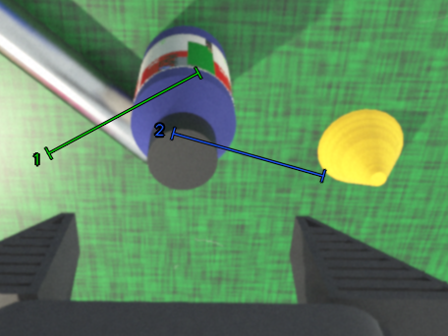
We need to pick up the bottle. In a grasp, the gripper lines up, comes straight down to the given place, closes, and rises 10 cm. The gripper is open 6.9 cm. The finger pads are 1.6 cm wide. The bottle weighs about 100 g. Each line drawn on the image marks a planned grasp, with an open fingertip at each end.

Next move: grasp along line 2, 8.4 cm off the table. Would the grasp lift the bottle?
No.
